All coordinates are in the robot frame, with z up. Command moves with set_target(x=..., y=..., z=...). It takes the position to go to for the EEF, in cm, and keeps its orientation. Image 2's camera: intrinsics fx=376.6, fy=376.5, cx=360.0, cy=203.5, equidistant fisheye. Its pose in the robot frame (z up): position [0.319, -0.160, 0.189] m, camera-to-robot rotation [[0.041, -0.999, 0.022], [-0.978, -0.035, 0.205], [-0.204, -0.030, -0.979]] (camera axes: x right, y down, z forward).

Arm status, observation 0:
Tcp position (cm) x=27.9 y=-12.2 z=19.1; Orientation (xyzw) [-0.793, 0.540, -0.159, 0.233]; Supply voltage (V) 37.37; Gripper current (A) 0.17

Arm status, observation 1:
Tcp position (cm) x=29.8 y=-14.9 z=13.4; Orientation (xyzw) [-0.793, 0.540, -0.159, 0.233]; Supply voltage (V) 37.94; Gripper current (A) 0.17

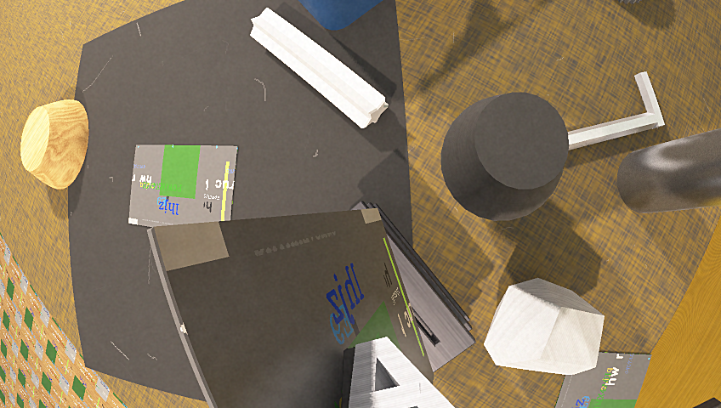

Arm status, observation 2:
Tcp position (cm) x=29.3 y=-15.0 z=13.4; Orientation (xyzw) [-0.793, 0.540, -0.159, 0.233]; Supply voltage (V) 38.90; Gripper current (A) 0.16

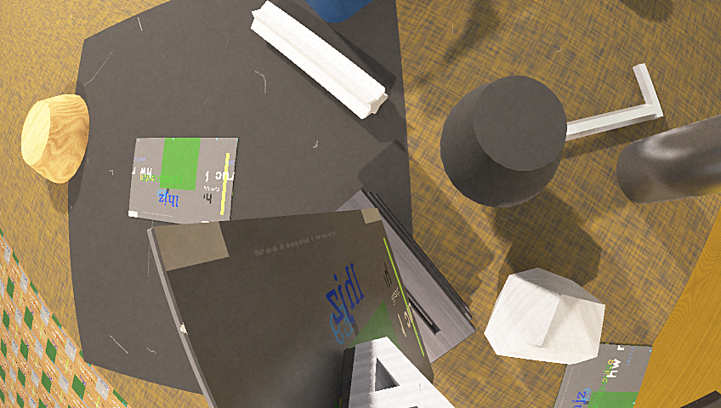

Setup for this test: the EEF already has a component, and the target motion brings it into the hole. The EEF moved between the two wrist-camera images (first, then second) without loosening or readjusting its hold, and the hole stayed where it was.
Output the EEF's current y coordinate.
-15.0 cm

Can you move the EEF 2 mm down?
set_target(x=29.3, y=-15.0, z=13.2)

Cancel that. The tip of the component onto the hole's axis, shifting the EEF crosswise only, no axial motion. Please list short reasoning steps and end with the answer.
Now at x=29.3 y=-15.0 z=13.4
Move by x=-0.3 y=0.8 z=0.0
x: 29.3 - 0.3 = 29.0
y: -15.0 + 0.8 = -14.2
z: 13.4 + 0.0 = 13.4
Answer: set_target(x=29.0, y=-14.2, z=13.4)

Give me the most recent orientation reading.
[-0.793, 0.540, -0.159, 0.233]

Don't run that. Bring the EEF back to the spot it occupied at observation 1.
set_target(x=29.8, y=-14.9, z=13.4)
